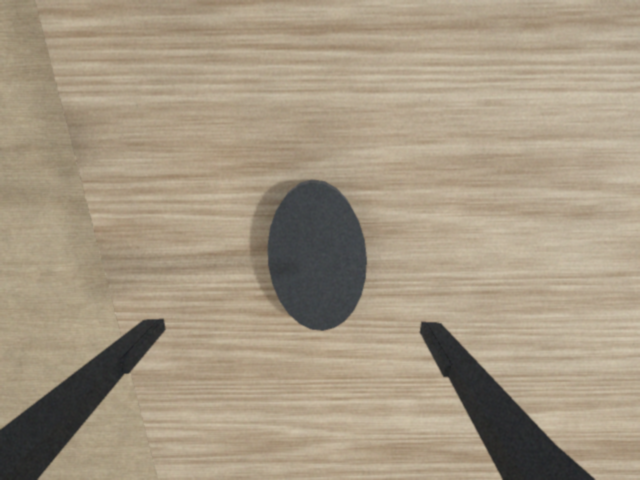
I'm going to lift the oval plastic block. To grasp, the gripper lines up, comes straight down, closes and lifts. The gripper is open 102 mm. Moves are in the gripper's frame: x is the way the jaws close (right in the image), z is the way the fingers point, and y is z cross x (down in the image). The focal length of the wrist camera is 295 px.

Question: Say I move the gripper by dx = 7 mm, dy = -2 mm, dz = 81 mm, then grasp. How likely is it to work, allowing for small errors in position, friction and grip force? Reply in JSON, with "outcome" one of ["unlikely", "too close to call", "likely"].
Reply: {"outcome": "likely"}

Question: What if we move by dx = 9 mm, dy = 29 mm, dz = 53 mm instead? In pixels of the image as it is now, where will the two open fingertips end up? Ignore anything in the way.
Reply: [231, 315] and [401, 317]

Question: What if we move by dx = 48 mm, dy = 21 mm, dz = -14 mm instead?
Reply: [282, 394] and [552, 397]

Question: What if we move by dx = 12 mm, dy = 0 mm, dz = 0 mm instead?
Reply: [195, 324] and [450, 326]

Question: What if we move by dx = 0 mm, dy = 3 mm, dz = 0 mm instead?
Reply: [166, 329] and [419, 332]
